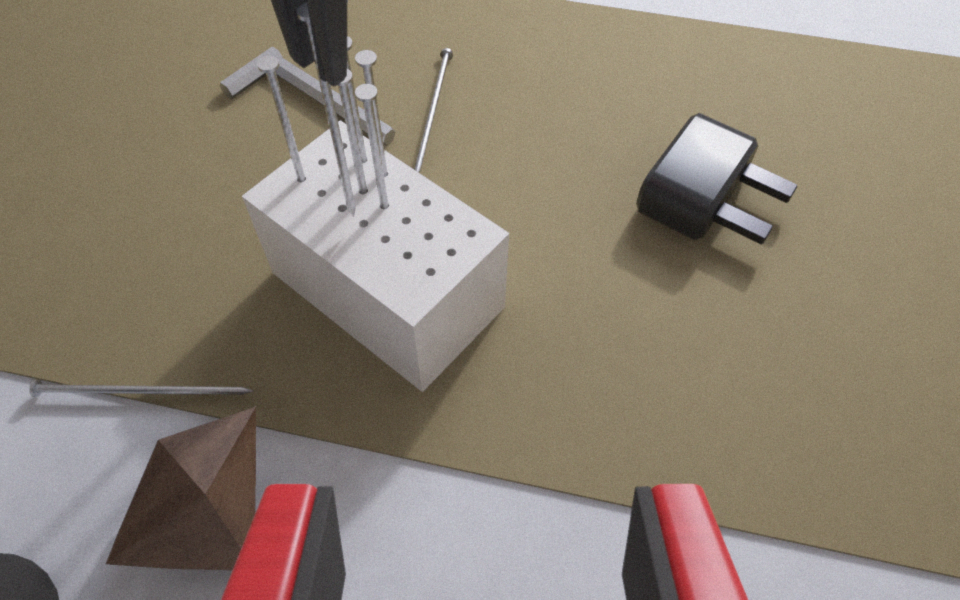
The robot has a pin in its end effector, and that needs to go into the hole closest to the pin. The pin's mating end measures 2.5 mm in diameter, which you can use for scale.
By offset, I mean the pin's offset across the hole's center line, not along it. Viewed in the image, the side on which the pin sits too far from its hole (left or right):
Left
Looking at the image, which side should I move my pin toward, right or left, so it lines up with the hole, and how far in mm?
Right, 2.5 mm
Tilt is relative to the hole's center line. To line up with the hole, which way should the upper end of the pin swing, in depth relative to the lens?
Toward the lens
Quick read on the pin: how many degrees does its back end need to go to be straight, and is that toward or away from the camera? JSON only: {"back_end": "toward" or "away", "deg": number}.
{"back_end": "toward", "deg": 2}
